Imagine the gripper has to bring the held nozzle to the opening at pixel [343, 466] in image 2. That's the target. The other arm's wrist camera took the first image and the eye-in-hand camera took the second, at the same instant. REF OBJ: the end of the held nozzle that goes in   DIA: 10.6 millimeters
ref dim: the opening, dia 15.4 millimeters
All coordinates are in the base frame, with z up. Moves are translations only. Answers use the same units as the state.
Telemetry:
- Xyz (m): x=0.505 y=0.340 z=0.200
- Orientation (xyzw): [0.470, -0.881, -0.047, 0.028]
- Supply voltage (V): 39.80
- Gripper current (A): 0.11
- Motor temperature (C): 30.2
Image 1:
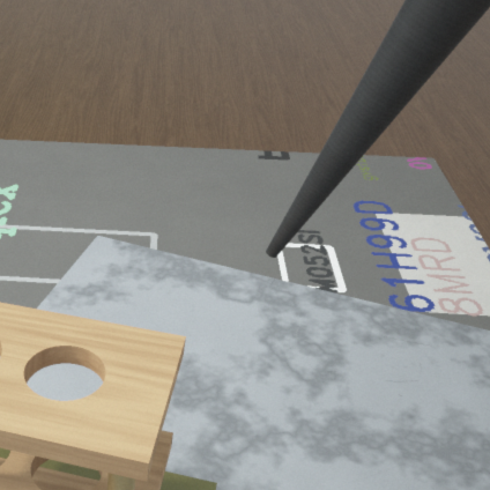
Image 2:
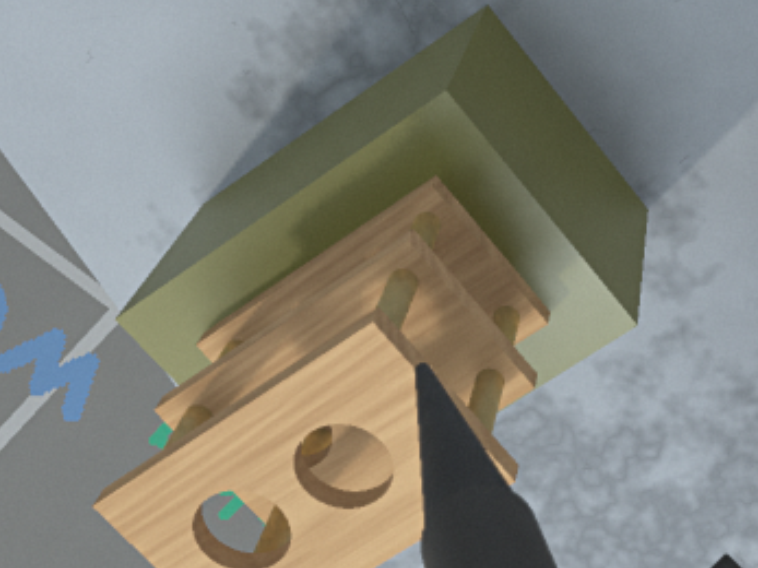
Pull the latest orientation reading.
[0.470, -0.881, -0.047, 0.028]

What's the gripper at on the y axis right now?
0.340

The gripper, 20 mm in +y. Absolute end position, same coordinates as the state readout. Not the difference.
x=0.505 y=0.360 z=0.200
